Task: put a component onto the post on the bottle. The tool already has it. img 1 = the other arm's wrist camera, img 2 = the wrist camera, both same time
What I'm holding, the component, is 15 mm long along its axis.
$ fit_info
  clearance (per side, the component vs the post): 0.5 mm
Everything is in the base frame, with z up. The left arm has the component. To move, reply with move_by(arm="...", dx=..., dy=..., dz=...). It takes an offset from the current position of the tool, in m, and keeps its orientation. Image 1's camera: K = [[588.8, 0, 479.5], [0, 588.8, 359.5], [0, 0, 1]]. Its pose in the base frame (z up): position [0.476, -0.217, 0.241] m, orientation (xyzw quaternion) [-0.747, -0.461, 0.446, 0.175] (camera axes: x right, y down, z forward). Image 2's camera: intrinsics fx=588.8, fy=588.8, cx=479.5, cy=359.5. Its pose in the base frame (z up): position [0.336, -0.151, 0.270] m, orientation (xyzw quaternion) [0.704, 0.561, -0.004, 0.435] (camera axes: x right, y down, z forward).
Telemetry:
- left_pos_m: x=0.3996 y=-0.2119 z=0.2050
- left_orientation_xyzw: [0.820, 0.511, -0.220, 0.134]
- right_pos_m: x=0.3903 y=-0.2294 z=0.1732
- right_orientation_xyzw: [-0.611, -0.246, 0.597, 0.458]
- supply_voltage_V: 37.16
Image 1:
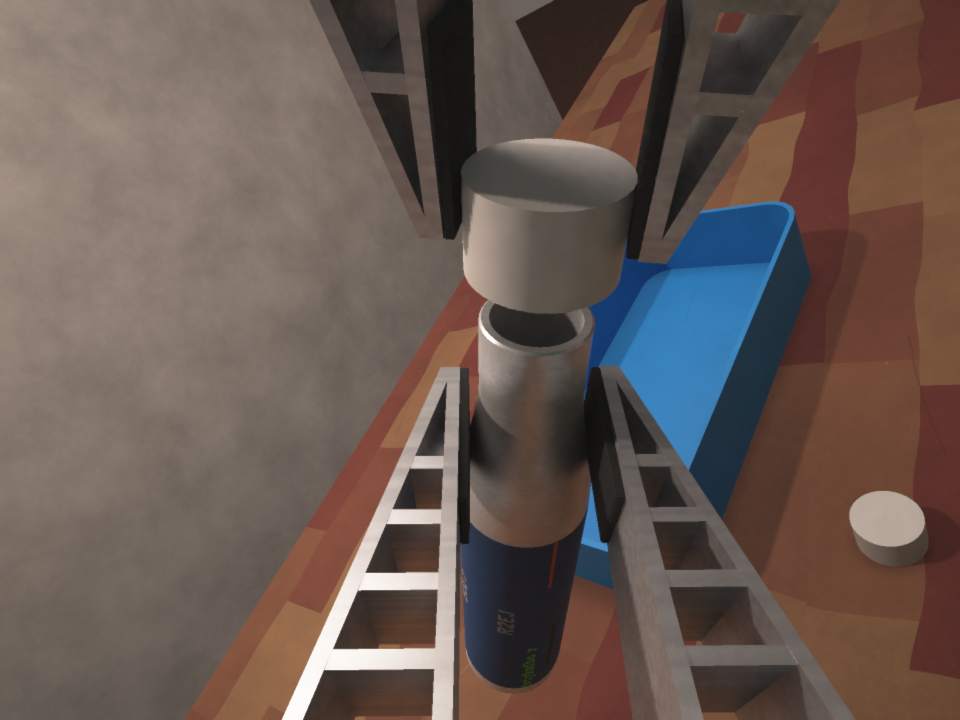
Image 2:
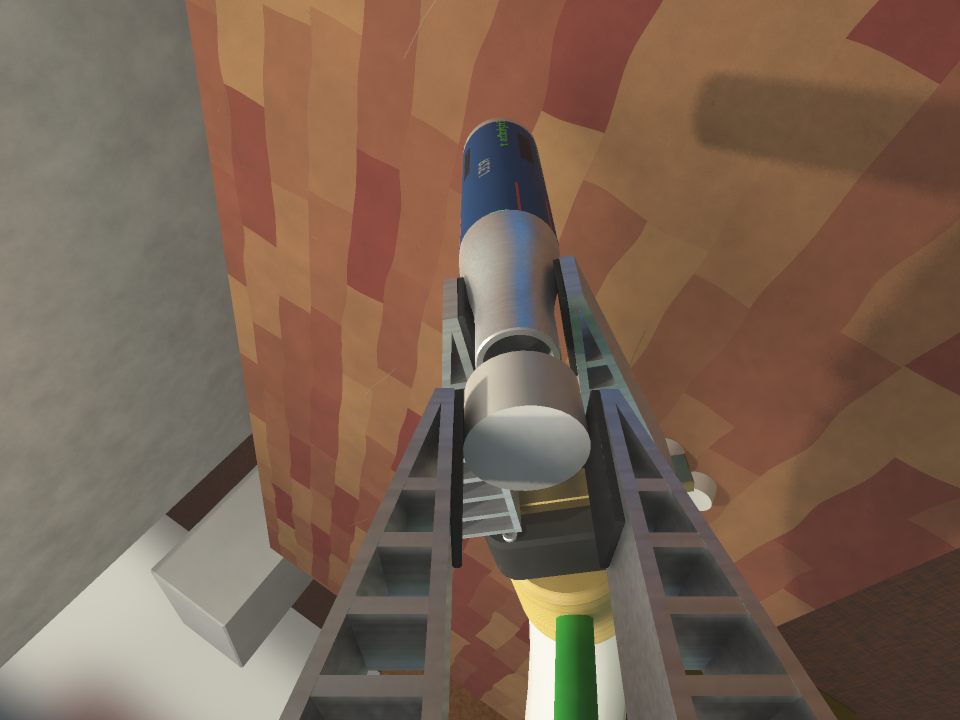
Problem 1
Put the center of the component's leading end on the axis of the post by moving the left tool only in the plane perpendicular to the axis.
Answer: move_by(arm="left", dx=-0.0004, dy=0.0000, dz=0.0001)
